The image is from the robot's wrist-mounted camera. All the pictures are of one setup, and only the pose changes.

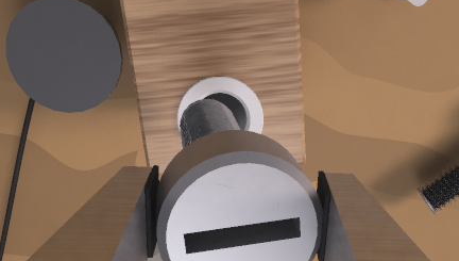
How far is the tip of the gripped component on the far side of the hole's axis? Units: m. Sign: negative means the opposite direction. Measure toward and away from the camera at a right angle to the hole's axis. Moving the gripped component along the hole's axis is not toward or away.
-0.0042
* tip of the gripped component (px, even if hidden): (207, 125)
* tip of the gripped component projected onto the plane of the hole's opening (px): (210, 107)

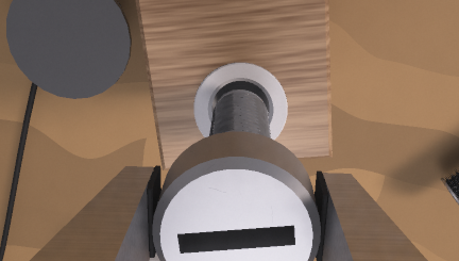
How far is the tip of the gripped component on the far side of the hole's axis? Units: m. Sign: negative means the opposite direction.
0.0000
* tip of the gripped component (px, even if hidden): (240, 115)
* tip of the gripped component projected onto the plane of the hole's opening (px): (240, 110)

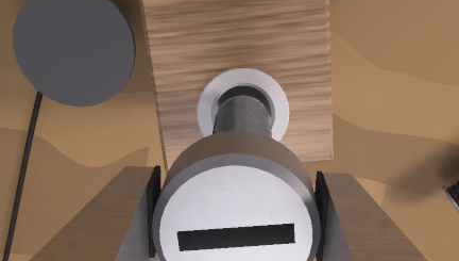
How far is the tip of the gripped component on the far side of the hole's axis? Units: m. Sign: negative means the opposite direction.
0.0000
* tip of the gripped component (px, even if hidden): (242, 121)
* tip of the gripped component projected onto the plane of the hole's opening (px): (243, 114)

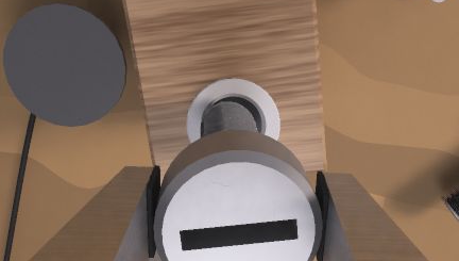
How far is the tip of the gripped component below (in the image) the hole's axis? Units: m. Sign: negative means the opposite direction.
-0.0005
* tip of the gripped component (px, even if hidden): (228, 128)
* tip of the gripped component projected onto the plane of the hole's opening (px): (228, 124)

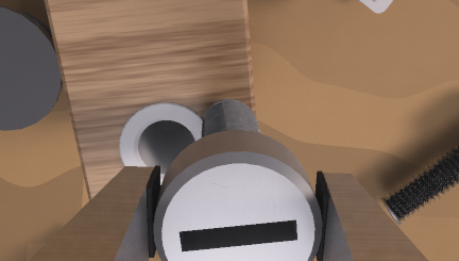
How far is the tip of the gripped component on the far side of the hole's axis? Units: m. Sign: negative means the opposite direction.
-0.0101
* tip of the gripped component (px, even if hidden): (229, 125)
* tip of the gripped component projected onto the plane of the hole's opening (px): (229, 124)

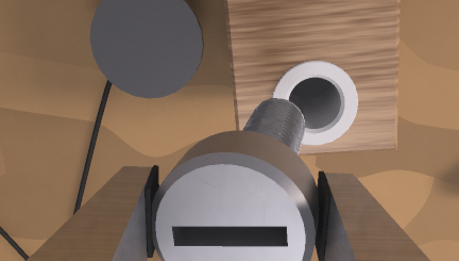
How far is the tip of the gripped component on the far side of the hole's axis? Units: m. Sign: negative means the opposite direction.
-0.0022
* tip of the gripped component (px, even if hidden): (278, 124)
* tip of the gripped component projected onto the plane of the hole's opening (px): (278, 103)

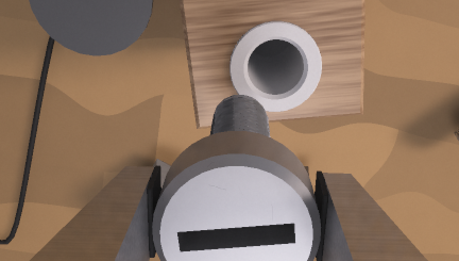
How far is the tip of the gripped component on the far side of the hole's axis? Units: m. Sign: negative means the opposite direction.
+0.0114
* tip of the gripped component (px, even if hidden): (240, 121)
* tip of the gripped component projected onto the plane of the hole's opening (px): (239, 103)

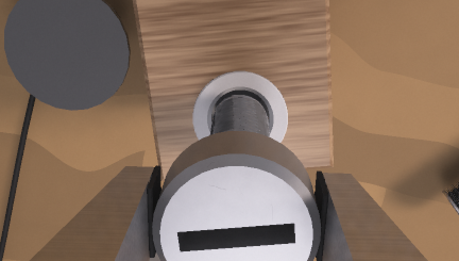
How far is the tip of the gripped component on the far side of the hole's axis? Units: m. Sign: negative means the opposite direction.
0.0000
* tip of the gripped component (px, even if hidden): (240, 121)
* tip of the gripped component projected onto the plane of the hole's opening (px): (240, 119)
